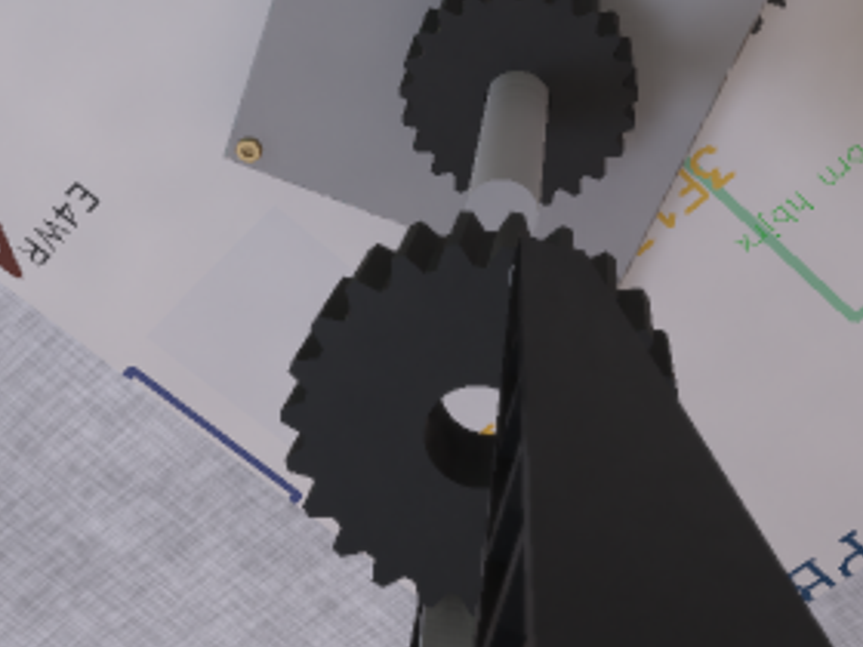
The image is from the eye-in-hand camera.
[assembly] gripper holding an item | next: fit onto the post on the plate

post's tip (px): (501, 212)
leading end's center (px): (489, 387)
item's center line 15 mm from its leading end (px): (479, 435)
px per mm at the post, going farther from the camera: 5.1
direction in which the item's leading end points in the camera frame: [0.10, -0.25, 0.96]
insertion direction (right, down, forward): [0.09, -0.45, 0.89]
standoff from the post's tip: 51.3 mm
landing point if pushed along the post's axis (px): (511, 215)
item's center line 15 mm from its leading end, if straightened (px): (481, 456)
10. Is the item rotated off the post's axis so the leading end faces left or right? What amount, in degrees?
right, 2 degrees
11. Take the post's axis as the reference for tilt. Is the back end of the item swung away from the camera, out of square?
No
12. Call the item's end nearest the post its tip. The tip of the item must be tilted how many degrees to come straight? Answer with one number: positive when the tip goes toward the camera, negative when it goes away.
+12°
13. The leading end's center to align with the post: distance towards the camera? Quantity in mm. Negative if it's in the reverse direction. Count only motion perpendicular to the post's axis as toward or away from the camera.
0.4
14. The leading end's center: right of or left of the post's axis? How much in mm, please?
right, 1.7 mm
